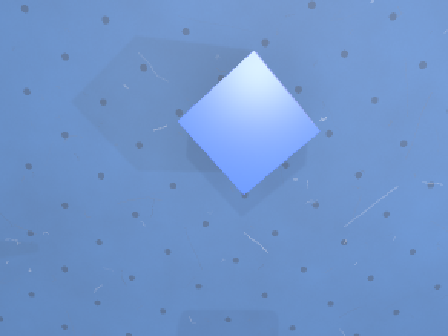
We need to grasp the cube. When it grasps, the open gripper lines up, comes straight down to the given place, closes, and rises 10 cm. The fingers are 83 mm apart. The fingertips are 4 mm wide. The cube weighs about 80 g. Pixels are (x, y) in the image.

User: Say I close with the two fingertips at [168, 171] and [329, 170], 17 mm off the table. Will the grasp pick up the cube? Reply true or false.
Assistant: false
